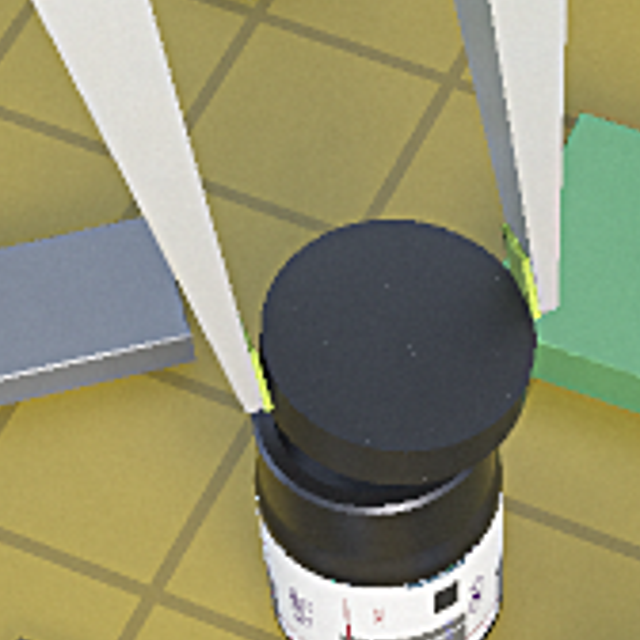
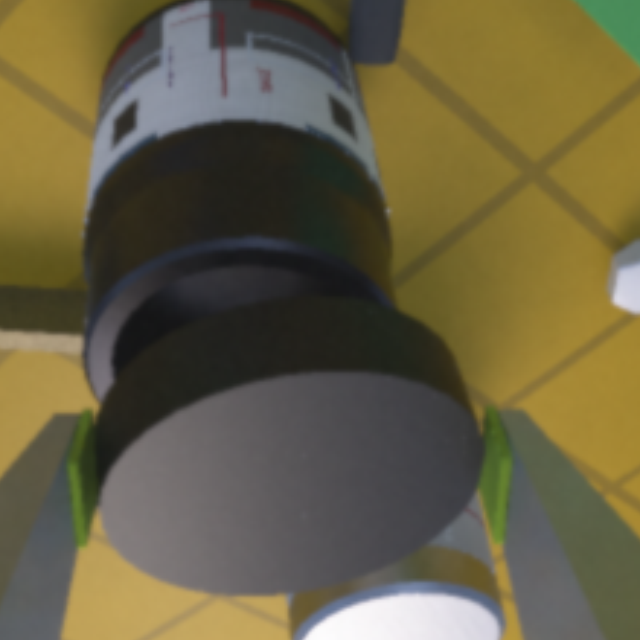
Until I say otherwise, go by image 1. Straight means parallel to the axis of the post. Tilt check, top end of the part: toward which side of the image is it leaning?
Right
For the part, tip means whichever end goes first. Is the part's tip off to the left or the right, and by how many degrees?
The left, 6°
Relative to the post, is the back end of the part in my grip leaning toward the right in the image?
Yes
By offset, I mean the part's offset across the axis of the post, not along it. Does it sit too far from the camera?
Yes.
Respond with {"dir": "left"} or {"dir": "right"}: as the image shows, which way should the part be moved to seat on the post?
{"dir": "left"}
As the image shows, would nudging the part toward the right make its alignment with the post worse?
Yes
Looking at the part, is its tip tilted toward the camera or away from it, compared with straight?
away
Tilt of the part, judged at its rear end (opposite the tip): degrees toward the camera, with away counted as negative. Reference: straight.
2°
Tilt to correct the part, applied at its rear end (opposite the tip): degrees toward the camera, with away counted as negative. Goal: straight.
-2°
